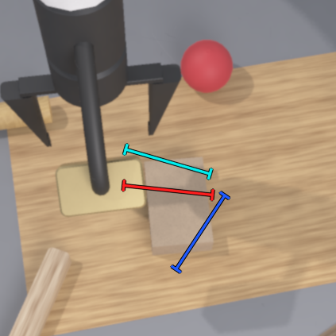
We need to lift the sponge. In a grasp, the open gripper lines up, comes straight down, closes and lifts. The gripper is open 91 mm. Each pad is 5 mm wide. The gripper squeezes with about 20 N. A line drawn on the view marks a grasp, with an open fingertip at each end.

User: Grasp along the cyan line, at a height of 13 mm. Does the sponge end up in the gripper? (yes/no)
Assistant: no
